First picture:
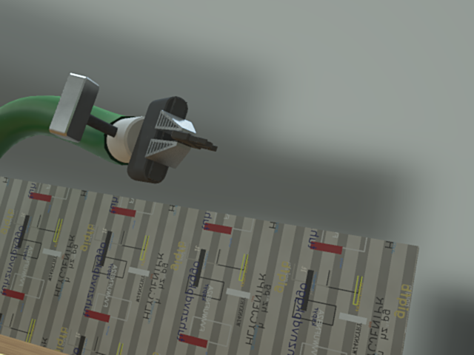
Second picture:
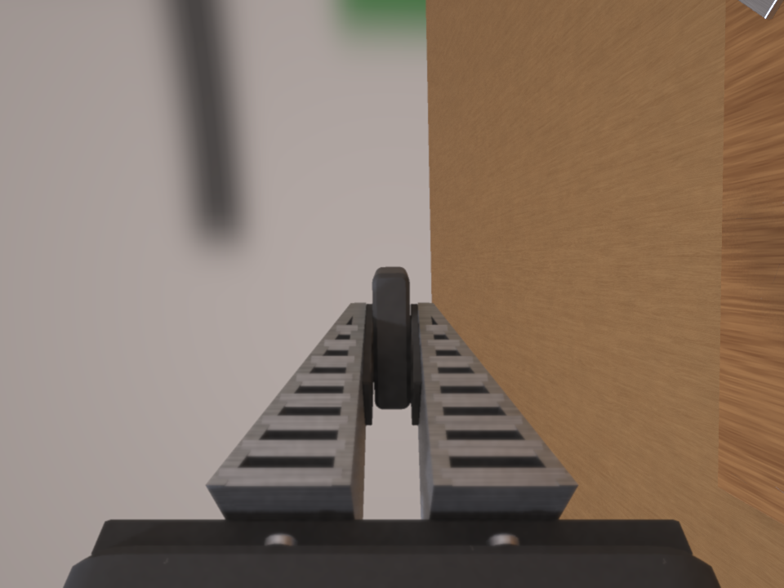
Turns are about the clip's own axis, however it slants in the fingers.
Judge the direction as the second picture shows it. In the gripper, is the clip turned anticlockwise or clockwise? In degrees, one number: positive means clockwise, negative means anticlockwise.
-1
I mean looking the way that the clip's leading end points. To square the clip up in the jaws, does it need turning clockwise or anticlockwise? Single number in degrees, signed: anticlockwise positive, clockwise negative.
-1
